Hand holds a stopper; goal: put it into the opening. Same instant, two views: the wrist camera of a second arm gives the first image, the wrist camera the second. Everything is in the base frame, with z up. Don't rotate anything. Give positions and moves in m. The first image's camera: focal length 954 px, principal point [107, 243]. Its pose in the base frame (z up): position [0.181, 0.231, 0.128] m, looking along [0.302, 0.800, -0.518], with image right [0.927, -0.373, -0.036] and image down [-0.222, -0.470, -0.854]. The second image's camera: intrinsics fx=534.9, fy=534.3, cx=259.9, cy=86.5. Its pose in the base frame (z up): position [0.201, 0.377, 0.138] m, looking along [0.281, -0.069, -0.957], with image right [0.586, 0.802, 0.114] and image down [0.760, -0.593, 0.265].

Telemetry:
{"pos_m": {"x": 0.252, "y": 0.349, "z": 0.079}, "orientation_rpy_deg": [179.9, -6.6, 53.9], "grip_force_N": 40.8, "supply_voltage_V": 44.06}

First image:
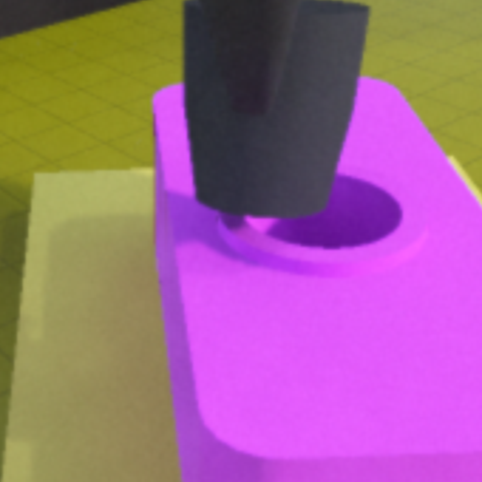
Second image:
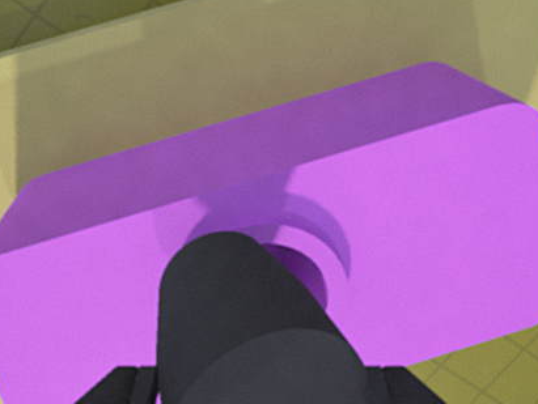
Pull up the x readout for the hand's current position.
0.252 m
